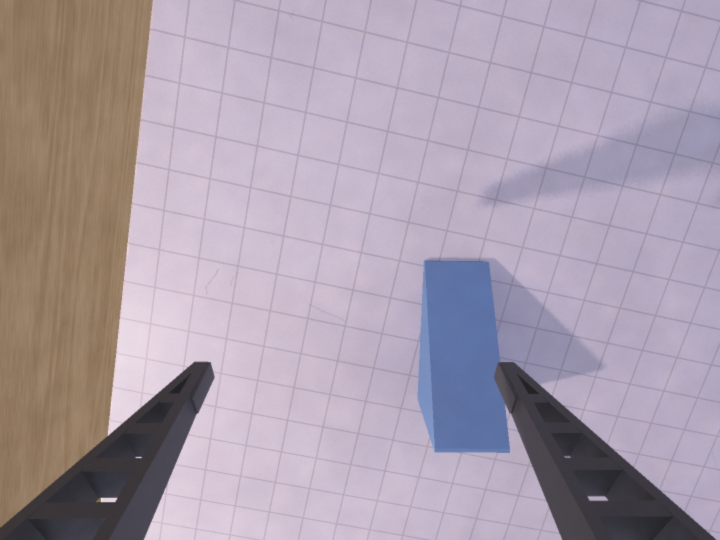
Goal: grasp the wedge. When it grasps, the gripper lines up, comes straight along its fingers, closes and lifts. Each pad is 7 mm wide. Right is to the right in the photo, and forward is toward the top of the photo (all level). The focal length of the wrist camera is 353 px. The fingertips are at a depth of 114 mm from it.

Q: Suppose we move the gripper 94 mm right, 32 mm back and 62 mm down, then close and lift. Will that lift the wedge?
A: No.
